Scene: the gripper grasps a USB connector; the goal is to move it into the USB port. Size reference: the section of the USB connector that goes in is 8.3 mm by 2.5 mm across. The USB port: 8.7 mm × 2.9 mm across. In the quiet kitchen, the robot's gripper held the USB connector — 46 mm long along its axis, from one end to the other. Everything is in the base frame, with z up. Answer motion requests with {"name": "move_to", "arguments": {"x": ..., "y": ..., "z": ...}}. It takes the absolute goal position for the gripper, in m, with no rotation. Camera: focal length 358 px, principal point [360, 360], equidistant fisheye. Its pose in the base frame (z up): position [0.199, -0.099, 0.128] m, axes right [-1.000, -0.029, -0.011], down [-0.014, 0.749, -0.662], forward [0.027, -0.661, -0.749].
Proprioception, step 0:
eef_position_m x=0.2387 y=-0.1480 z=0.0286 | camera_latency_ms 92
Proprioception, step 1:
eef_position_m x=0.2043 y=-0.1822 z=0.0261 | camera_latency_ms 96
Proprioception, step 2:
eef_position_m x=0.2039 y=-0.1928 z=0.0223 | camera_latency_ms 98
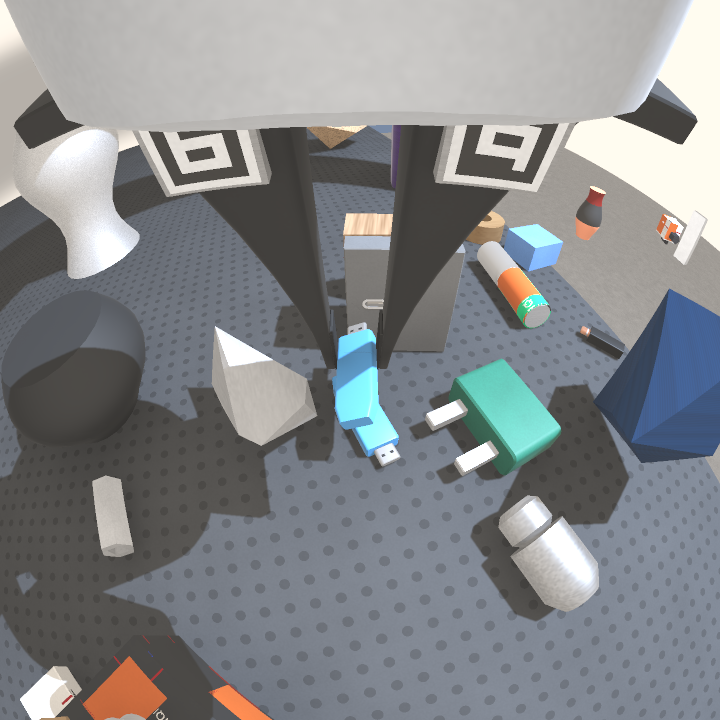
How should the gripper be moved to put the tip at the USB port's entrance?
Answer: {"name": "move_to", "arguments": {"x": 0.1966, "y": -0.2043, "z": 0.0246}}
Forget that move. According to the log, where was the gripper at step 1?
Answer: x=0.2043 y=-0.1822 z=0.0261
